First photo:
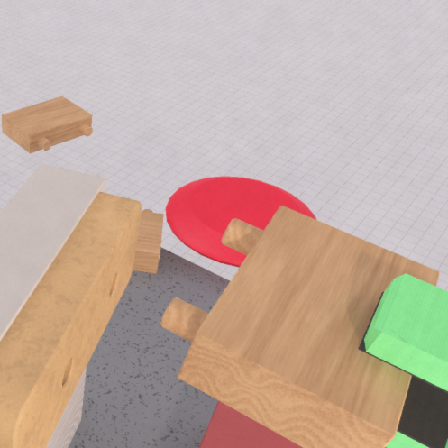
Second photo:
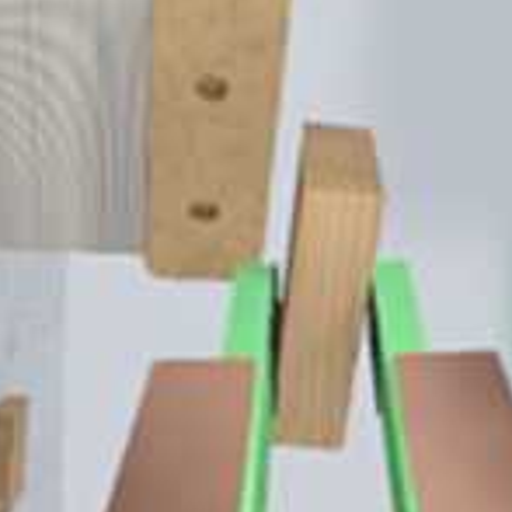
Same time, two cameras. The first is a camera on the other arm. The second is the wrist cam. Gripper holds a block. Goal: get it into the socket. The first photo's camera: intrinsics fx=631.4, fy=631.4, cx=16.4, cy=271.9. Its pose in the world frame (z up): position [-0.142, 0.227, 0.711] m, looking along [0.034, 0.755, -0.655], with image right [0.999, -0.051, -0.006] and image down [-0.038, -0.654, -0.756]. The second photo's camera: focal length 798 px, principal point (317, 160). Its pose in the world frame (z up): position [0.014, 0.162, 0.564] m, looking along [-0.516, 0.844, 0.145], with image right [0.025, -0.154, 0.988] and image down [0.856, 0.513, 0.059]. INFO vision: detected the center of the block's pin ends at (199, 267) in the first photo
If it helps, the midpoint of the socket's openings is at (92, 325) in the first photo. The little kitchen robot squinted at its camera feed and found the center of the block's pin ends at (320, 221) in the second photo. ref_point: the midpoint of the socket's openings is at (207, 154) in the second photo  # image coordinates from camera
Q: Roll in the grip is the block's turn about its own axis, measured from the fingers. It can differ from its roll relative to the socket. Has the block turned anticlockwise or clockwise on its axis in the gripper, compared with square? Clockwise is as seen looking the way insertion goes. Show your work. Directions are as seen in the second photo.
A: Across its leading end, its midline runs from (306, 220) to (335, 223)
Square in the fingers, that would run from (305, 222) to (335, 221)
So it's rolled about 9° clockwise
Answer: Clockwise

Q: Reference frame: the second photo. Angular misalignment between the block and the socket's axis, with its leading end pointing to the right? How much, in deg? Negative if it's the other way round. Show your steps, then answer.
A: Leading end at (320, 221)
50 mm back along its center line: (323, 320)
If it were straight, that would be at (342, 352)
The difference has a component of 18.4 px to the left
At about 4.54 px/mm, that's 18.4 / 4.54 = 4.1 mm
Its rear end leans asin(4.1 / 50) = 5° that way, so its leading end points to the right
Answer: 5

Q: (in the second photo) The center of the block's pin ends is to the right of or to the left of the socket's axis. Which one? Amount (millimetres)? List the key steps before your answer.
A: Leading end at (320, 221), socket at (207, 154)
Gap along the axis ≈ 27.5 mm
Pushed straight in, it lands at (311, 169)
Its miss has a component of 103.0 px to the right
Scale that way ≈ 3.33 px/mm
Offset = 103.0 / 3.33 = 30.9 mm
Answer: Right, 30.9 mm

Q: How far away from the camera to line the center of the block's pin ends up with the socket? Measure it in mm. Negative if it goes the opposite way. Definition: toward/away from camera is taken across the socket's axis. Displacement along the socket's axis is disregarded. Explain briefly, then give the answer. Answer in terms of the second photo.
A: The second photo: leading end at (320, 221), socket at (207, 154)
The first photo: leading end at (199, 267), socket at (92, 325)
Let g be the gap along the axis, d the offset away from the second photo's camera, and s the offset to the right in the second photo
s ≈ 30.9 mm
In the second photo it looks 17.1 mm out along the axis: 0.51 g + 0.85 d - 0.11 s = 17.1
In the first photo it looks 23.1 mm out along the axis: 0.98 g + 0.11 d - 0.15 s = 23.1
Solving: g = 27.4 mm, d = 7.7 mm
Answer: -7.7

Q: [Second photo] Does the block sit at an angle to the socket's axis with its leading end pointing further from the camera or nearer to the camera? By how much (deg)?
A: Further, 10°

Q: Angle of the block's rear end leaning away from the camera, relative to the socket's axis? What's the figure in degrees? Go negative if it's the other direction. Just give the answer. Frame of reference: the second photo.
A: -10
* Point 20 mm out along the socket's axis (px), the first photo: (154, 345)
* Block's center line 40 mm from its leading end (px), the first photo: (346, 338)
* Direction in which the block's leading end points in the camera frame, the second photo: [-0.01, -0.36, 0.93]
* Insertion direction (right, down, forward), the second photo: [-0.09, -0.52, 0.85]
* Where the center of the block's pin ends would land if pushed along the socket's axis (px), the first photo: (104, 241)

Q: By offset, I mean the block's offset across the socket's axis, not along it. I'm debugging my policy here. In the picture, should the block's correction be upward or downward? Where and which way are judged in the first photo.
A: Downward
